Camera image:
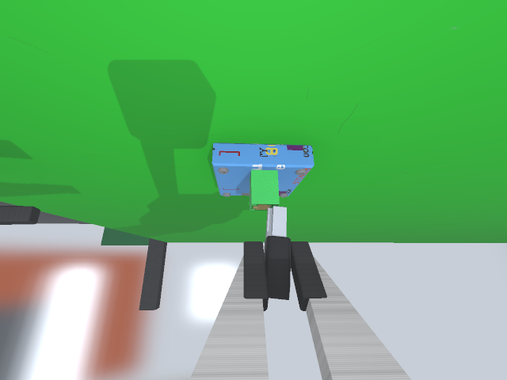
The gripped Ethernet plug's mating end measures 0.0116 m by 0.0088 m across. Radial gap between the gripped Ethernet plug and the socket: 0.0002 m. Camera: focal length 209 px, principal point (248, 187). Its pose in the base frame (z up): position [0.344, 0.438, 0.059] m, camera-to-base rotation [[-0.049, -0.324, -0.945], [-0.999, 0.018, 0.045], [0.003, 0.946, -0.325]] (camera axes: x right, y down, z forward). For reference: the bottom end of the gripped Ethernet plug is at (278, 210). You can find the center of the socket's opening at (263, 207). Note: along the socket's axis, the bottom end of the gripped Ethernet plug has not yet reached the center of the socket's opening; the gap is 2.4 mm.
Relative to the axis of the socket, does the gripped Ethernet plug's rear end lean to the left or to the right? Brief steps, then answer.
Tip at (278, 210)
30 mm back along its center line: (276, 272)
If it were straight, that would be at (281, 272)
The difference has a component of 5.6 px to the left
At about 2.16 px/mm, that's 5.6 / 2.16 = 2.6 mm
Its rear end leans asin(2.6 / 30) = 5° that way, so its tip points to the right
So: left
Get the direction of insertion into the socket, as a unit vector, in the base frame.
[0.00, 0.00, -1.00]
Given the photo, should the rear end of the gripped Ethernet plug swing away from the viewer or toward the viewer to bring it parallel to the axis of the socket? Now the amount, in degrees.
6° away
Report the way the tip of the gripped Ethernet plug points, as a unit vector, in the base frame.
[-0.10, -0.09, -0.99]
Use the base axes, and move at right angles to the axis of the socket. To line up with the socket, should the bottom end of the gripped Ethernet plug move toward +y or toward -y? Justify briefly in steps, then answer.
Move to the right ≈ -7.7 mm, along [0.06, -1.00, 0.00]
Move away from the viewer ≈ 3.1 mm, along [-1.00, -0.06, 0.00]
y: -7.7 × -1.0 + 3.1 × -0.06 = 7.5 mm
So: +y
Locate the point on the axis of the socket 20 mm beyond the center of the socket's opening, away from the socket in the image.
(264, 245)
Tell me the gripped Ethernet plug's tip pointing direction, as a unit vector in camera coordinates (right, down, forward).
[0.10, -0.90, 0.42]
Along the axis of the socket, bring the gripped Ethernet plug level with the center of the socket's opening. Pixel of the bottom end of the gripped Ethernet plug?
(278, 205)
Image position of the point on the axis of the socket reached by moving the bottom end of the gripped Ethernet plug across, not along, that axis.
(263, 211)
